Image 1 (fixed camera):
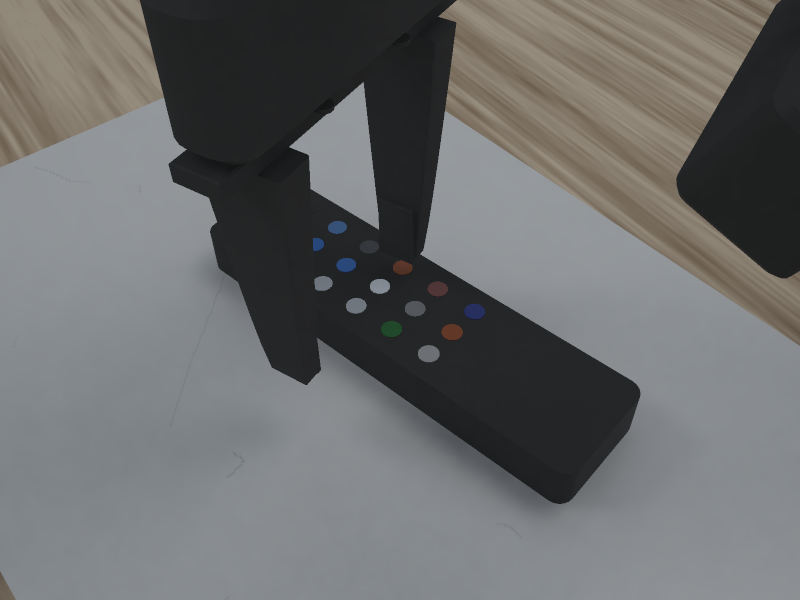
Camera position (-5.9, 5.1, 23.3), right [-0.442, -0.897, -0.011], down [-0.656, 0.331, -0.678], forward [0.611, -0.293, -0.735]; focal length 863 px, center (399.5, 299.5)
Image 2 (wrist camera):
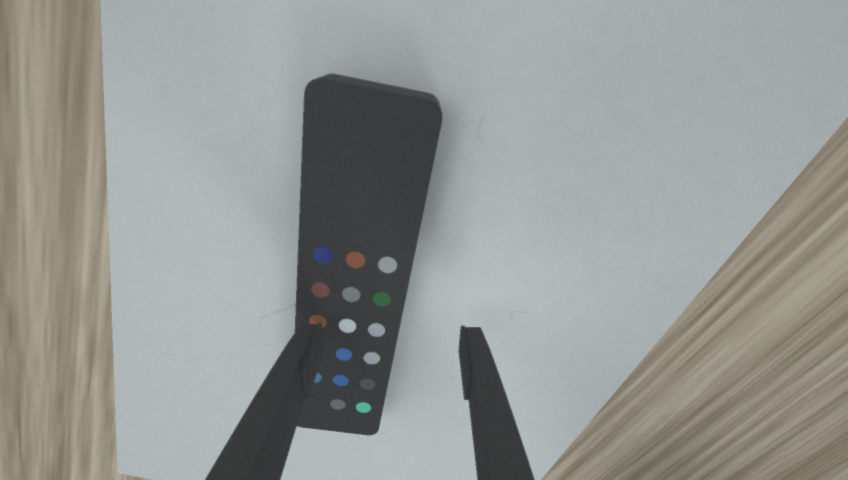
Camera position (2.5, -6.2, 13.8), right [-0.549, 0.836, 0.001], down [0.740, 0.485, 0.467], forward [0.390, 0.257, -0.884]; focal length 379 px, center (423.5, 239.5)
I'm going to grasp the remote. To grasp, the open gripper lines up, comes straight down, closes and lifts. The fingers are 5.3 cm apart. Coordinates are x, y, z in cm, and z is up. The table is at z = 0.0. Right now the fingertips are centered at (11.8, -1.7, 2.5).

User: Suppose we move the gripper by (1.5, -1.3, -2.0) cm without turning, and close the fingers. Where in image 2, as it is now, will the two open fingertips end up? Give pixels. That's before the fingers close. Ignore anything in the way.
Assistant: (292, 314) and (412, 317)

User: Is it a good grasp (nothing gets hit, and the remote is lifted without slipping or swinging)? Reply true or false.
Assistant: true

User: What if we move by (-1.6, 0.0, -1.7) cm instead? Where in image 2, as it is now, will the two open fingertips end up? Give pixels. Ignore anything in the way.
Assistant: (350, 281) and (479, 284)

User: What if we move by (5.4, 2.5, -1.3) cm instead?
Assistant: (326, 408) and (433, 409)
